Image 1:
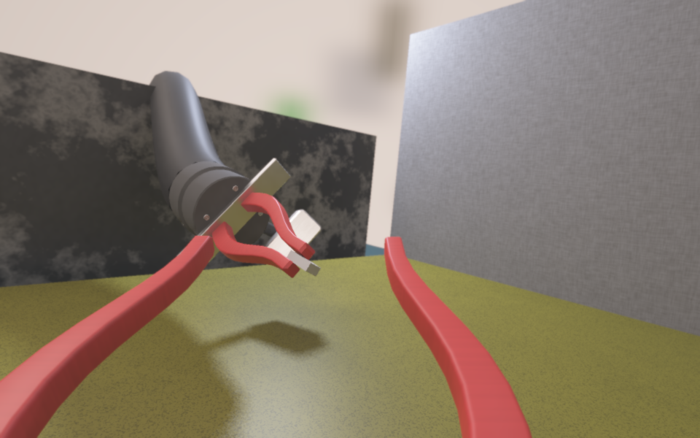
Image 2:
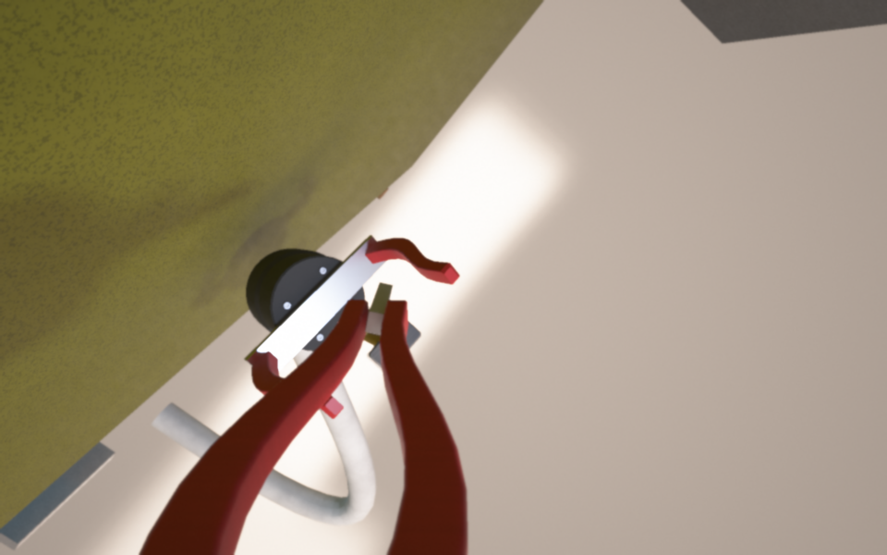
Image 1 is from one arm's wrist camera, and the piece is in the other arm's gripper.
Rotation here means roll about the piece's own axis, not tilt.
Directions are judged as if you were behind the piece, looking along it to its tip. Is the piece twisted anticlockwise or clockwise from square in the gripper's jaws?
Clockwise
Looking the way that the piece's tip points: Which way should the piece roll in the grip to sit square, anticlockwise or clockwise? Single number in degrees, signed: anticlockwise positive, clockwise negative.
12.9
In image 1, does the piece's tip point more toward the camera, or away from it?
Toward
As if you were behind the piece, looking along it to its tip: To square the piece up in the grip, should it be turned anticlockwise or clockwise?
Anticlockwise
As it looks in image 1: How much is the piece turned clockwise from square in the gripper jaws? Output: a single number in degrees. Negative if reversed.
-12.9
